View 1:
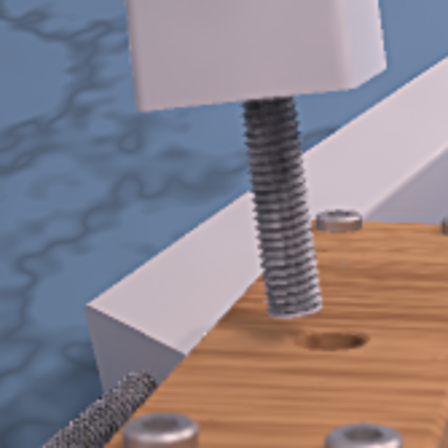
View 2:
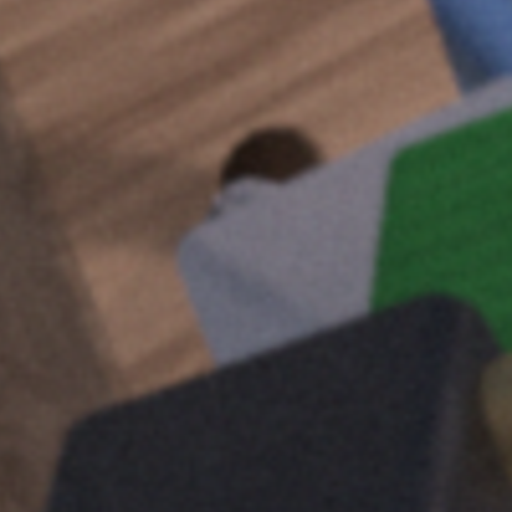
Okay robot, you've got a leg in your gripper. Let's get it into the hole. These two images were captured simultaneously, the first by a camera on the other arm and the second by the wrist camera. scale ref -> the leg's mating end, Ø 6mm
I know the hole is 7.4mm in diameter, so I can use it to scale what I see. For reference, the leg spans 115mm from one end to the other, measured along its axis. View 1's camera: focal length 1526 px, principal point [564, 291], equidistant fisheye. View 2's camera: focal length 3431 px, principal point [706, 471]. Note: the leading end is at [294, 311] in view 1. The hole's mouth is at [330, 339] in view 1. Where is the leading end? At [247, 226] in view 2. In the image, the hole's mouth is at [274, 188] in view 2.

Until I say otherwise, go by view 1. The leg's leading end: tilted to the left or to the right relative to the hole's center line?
right
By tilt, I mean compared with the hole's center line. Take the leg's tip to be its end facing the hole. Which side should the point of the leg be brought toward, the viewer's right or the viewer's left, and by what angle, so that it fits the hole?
The viewer's left, 7°
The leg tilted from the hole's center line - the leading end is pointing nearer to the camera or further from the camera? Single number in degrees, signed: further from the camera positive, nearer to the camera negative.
-2
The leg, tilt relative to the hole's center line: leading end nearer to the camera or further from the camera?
nearer
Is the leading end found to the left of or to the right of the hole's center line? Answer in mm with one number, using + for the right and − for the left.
-3.6
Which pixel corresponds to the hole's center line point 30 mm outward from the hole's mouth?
[329, 47]
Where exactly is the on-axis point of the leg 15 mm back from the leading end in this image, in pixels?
[276, 167]
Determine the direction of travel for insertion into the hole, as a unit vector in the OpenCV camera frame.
[-0.03, 0.97, 0.25]
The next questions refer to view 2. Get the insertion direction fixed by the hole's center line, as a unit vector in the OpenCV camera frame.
[-0.59, -0.26, 0.76]
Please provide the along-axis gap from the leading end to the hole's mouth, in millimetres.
2.8
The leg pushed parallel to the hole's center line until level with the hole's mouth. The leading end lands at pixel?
[224, 217]
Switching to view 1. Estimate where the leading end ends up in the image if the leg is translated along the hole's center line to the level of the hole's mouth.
[295, 338]
